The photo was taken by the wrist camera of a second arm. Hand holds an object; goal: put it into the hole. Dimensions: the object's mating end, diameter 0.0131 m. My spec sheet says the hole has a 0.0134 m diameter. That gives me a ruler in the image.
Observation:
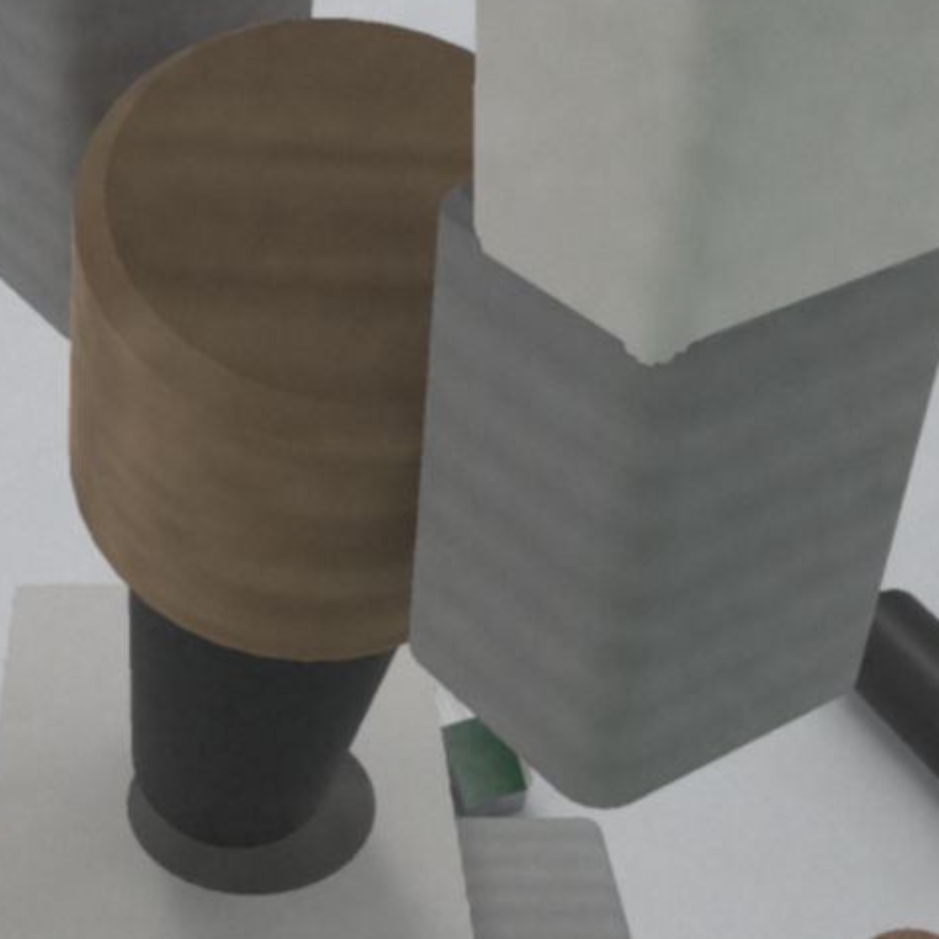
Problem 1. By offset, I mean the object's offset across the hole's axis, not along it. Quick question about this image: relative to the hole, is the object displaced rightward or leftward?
It's displaced leftward.

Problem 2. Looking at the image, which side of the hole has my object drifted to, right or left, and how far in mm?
Left, 0.9 mm

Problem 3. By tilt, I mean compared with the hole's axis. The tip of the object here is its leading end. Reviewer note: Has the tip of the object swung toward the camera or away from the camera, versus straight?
The tip has swung 23° away from the camera.

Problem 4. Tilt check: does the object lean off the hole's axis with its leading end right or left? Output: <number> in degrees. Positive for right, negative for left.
-5

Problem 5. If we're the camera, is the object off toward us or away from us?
away from us

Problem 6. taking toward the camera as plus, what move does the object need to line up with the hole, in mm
+1.4 mm

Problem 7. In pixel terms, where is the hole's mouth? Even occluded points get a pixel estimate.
(251, 800)

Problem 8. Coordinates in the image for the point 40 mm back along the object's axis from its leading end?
(333, 296)

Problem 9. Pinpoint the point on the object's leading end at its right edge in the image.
(336, 754)

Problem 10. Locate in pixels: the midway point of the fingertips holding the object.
(349, 440)

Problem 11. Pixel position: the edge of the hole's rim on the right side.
(375, 801)

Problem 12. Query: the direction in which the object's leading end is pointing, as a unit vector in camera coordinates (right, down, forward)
[-0.07, 0.52, 0.85]

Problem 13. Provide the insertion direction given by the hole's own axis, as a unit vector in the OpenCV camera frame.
[0.01, 0.81, 0.58]

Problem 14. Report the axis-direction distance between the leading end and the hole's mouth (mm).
2.3 mm

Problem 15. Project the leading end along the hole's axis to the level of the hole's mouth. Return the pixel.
(234, 781)

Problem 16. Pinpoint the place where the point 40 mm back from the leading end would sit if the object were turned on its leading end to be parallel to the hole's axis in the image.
(233, 35)
